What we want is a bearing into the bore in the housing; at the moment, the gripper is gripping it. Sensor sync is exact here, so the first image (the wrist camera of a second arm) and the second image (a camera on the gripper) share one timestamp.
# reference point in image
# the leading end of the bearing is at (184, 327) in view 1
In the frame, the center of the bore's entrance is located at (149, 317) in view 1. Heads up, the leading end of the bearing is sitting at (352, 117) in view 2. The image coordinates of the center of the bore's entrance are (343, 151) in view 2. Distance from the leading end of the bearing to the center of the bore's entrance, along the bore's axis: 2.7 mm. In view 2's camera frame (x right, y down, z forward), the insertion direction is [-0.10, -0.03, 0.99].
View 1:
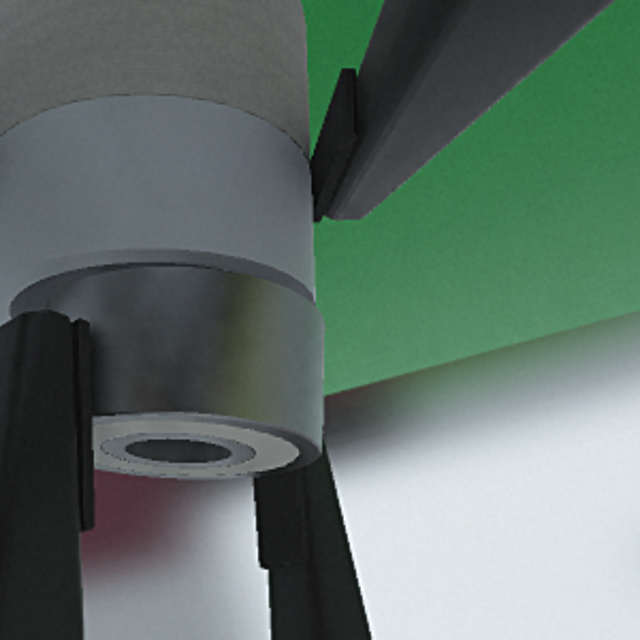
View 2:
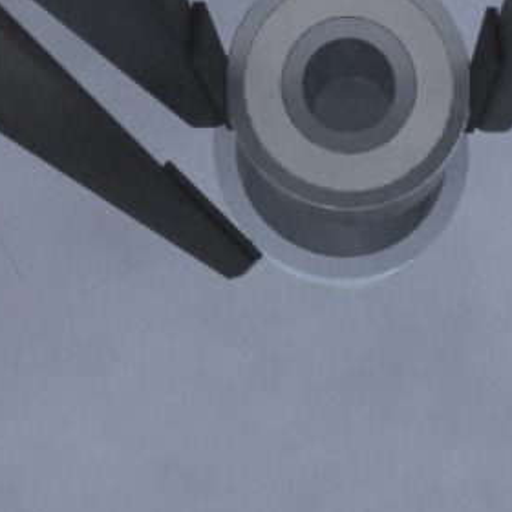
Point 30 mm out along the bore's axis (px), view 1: (151, 505)
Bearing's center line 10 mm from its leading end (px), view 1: (181, 389)
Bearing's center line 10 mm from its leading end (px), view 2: (350, 102)
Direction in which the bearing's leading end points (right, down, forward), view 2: [-0.03, -0.05, 1.00]
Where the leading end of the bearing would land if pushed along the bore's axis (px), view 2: (352, 121)
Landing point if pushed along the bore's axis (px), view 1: (183, 310)

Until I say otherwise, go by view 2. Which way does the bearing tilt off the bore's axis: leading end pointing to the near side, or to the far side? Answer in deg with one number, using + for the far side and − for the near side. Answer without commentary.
1

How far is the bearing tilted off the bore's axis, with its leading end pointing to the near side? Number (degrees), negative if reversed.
-1

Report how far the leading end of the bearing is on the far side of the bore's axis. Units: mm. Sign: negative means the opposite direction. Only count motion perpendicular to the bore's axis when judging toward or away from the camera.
6.2

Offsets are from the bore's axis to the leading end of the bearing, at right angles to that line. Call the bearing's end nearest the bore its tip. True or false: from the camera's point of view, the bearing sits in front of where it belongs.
False

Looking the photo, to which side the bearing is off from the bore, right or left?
Right
